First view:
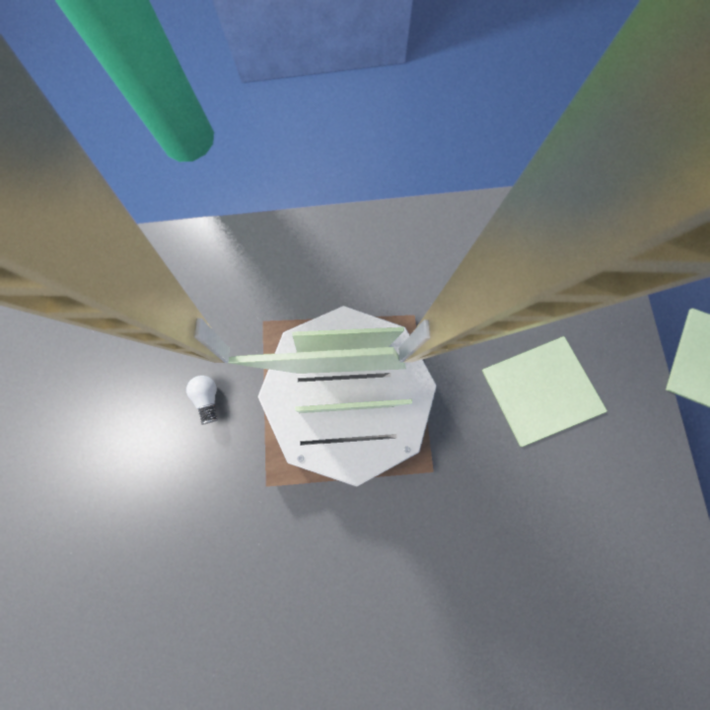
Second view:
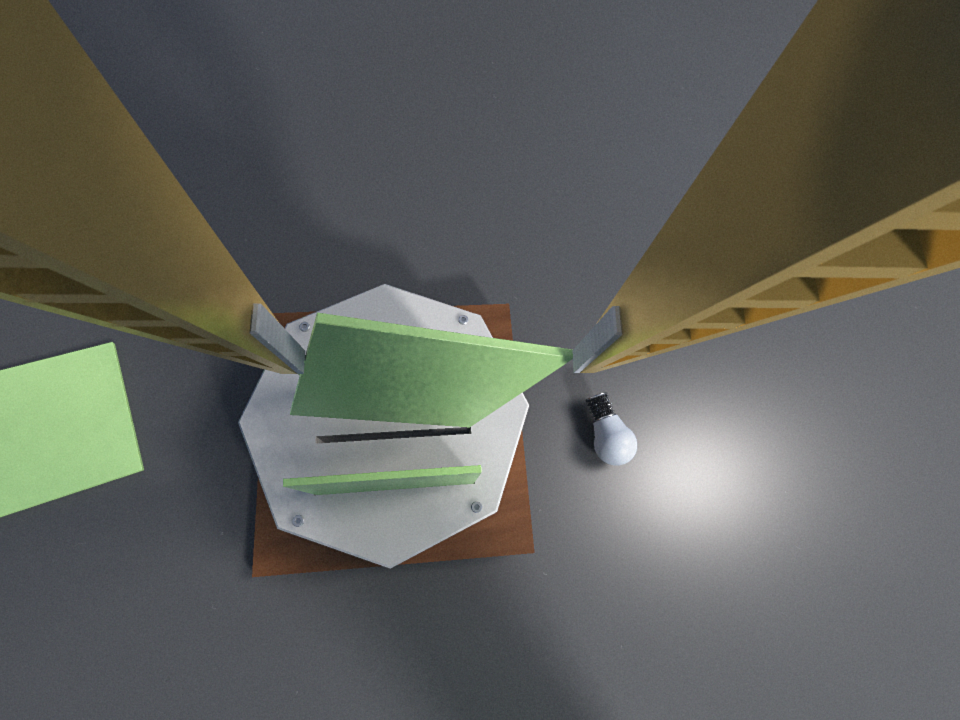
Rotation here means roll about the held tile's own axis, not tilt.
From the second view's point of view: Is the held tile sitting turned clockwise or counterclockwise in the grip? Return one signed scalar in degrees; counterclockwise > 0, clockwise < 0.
1
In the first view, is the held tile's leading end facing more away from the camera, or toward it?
Away
